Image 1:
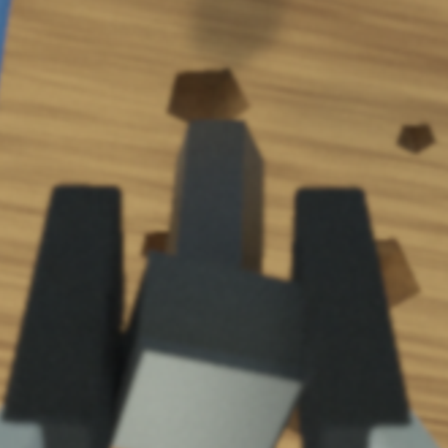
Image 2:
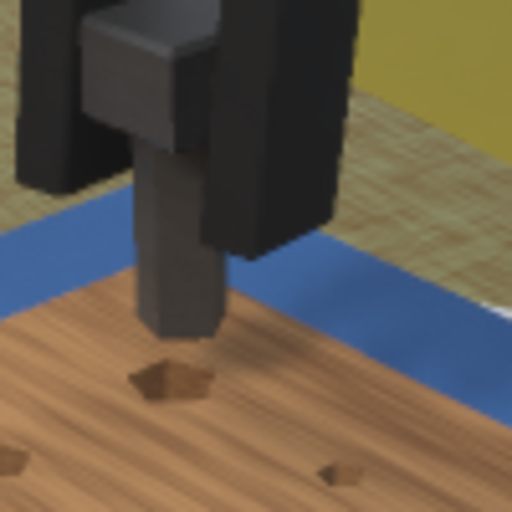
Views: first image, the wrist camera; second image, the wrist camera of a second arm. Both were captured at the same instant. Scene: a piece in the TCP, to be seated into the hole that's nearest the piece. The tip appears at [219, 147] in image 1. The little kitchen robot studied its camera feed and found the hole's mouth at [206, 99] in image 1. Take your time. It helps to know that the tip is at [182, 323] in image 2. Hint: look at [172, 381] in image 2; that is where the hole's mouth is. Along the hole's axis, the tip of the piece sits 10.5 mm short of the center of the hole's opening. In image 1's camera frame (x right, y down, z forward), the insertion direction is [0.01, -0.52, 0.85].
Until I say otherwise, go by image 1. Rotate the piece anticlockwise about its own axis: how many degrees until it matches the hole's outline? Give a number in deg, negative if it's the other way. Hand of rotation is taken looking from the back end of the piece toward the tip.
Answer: 2

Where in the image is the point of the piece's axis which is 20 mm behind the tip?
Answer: [213, 249]

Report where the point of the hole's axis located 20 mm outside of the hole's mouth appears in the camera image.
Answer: [204, 189]

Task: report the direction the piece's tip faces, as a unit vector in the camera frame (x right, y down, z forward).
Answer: [0.04, -0.53, 0.85]

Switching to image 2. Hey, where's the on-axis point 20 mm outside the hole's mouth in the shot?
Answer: [174, 257]

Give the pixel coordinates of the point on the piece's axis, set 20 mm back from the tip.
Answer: [181, 192]

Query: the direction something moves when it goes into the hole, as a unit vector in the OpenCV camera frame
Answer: [0.01, 0.81, 0.58]

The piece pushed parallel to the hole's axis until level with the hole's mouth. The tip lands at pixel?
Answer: [181, 387]

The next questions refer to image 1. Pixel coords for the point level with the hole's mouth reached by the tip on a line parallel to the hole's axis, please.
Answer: [219, 102]

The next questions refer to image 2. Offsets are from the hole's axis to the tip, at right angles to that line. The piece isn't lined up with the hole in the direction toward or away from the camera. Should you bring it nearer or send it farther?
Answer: Farther

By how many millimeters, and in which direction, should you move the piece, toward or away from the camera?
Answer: 1.5 mm away from the camera
